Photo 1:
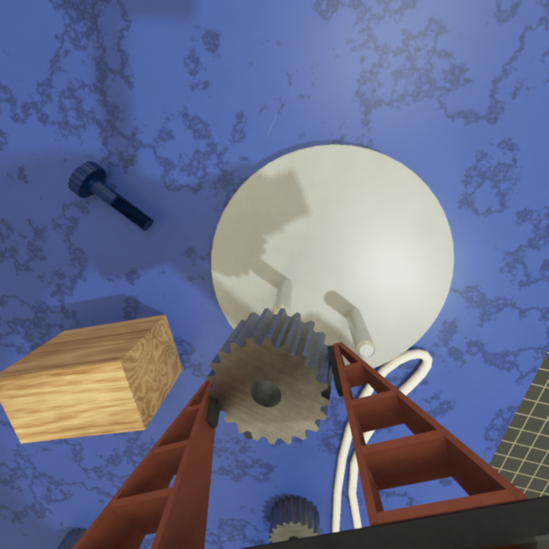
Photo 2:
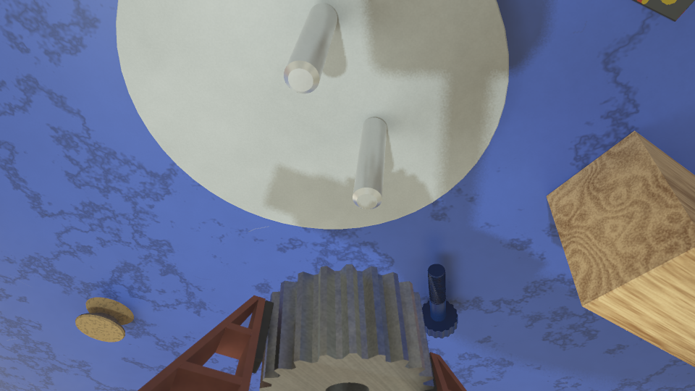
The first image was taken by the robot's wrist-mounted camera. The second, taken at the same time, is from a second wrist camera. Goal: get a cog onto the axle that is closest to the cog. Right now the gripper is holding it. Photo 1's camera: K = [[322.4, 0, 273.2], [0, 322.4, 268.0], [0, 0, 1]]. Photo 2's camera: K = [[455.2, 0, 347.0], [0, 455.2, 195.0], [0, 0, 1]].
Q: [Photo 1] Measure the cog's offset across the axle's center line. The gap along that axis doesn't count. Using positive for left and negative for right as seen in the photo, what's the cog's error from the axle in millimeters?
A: -2.3 mm
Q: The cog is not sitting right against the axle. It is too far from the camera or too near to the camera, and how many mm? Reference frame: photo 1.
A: Too near to the camera, by 2.3 mm.
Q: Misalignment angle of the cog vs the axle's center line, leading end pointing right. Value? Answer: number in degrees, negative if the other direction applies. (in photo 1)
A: 8
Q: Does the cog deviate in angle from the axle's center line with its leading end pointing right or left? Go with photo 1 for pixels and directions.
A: Right
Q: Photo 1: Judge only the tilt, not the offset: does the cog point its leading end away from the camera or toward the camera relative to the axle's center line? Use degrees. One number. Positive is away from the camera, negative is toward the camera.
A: -3
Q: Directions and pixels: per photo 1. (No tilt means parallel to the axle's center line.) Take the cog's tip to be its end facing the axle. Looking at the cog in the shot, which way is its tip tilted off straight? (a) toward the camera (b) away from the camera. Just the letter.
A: a
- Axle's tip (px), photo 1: (280, 314)
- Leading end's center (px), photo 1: (280, 356)
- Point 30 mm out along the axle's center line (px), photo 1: (276, 342)
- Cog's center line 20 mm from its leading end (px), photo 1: (267, 388)
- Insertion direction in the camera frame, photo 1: [0.09, -0.28, 0.96]
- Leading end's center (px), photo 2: (344, 308)
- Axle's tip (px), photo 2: (367, 201)
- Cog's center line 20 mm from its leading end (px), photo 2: (346, 378)
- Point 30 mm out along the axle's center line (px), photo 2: (360, 268)
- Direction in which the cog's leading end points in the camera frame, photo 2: [-0.03, -0.73, 0.69]
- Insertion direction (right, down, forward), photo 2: [0.10, -0.67, 0.73]
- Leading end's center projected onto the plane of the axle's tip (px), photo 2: (357, 200)
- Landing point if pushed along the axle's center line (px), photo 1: (285, 311)
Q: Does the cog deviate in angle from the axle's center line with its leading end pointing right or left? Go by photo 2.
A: Left
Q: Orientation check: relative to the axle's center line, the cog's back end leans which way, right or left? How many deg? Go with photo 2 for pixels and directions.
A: Right, 8°
